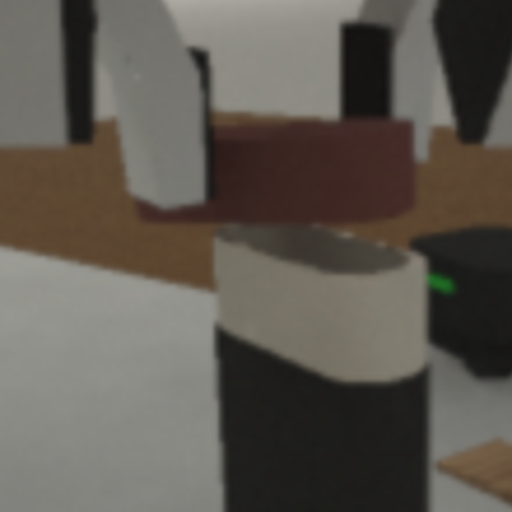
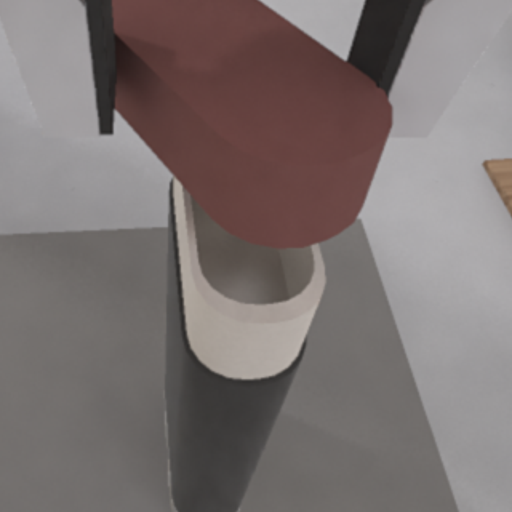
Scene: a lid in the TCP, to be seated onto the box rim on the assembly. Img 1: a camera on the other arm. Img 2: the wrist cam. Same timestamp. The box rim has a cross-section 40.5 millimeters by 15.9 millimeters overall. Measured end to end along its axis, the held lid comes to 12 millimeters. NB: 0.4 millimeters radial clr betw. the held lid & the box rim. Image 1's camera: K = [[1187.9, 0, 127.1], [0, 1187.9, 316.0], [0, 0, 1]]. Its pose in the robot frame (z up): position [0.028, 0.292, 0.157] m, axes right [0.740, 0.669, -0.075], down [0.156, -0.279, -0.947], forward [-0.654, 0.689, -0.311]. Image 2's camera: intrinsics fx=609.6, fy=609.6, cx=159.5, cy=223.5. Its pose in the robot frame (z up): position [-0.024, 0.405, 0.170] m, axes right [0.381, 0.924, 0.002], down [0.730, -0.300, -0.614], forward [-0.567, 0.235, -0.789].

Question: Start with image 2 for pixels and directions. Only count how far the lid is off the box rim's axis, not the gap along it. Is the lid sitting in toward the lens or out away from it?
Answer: out
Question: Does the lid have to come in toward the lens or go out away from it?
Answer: in
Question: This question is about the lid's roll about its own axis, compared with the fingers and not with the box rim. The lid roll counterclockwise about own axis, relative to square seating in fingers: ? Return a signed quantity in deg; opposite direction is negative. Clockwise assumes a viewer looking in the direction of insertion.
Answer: 31
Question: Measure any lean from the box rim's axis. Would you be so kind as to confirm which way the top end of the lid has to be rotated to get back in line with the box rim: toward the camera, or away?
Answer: Toward
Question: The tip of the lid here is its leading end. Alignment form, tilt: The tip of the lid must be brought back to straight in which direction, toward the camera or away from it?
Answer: The tip must be brought back 4° away from the camera.
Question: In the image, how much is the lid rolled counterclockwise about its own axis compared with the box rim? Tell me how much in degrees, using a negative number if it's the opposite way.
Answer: 27
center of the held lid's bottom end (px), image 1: (271, 212)
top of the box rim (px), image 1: (312, 245)
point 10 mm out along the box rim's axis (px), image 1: (310, 180)
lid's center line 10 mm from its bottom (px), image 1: (266, 146)
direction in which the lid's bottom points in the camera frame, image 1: [0.10, 0.96, 0.24]
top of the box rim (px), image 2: (242, 187)
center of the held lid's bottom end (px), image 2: (218, 129)
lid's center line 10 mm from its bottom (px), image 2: (224, 63)
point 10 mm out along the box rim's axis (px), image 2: (251, 131)
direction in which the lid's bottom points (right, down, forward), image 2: [-0.01, 0.67, 0.74]
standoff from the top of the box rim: 4.7 mm
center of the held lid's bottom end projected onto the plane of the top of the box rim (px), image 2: (215, 154)
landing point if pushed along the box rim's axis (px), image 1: (272, 241)
